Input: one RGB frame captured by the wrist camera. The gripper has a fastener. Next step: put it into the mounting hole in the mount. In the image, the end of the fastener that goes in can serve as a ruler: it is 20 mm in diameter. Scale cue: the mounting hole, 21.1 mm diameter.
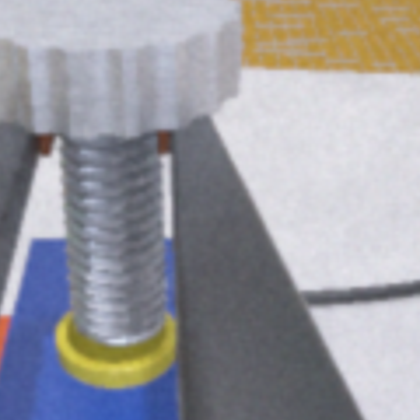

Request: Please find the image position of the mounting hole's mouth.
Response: [116, 330]

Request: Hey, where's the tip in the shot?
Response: [119, 317]

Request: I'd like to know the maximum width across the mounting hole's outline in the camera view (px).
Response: 101 px

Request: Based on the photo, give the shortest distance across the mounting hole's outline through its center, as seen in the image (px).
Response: 62 px

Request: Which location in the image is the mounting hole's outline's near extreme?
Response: [118, 363]

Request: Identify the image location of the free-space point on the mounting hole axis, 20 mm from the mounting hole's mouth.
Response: [110, 253]

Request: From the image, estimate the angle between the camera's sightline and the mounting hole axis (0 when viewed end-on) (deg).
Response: 51 degrees

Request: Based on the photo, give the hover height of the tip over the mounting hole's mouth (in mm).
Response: 3.5 mm

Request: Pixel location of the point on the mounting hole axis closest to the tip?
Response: [115, 318]

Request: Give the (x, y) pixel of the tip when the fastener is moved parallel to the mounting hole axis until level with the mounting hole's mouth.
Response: [120, 330]

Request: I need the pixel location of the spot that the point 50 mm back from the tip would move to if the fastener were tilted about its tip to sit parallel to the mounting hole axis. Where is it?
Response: [107, 98]
